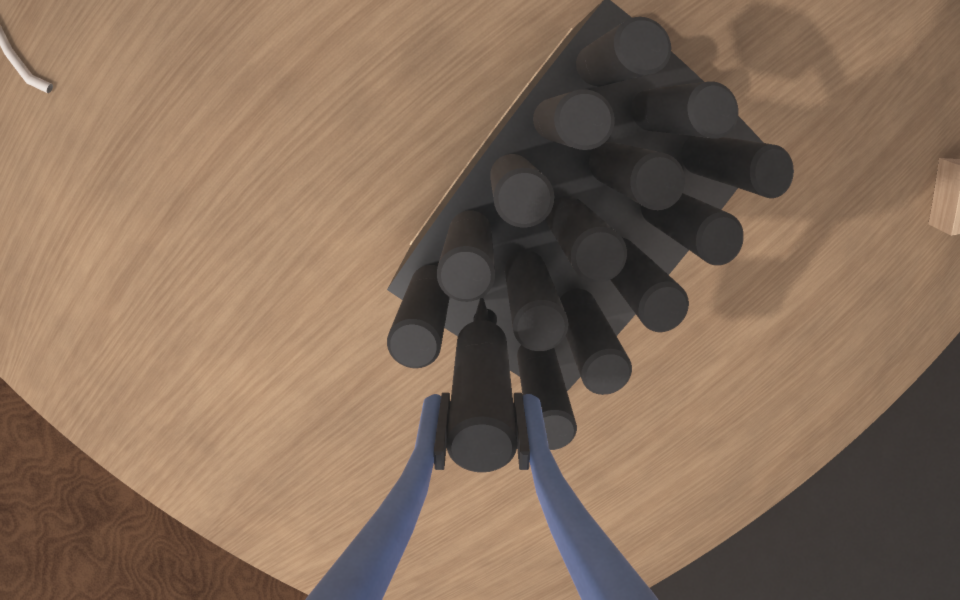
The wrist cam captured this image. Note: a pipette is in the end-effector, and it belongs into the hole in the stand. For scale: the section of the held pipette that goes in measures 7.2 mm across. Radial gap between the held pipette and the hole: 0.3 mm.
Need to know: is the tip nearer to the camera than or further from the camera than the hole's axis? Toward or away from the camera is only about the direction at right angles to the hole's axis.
nearer
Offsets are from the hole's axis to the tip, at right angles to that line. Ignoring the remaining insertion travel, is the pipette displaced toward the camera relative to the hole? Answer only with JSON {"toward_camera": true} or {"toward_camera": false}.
{"toward_camera": true}
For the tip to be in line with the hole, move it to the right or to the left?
right
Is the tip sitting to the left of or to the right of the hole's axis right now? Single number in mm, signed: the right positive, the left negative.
-1.1
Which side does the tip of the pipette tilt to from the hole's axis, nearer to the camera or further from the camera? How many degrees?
0°
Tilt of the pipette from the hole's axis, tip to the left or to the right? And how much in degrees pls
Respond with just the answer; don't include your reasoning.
0°
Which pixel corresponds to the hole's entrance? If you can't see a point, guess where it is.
(485, 319)
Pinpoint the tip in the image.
(481, 299)
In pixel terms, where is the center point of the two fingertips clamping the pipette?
(481, 400)
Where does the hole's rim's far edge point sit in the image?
(485, 330)
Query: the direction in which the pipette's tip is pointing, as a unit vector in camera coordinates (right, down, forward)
[0.00, -0.37, 0.93]
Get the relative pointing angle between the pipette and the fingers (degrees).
0°
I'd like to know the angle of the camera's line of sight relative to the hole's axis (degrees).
23°
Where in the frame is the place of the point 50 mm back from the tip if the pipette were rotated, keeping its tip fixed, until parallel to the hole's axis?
(481, 378)
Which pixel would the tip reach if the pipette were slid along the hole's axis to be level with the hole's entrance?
(481, 298)
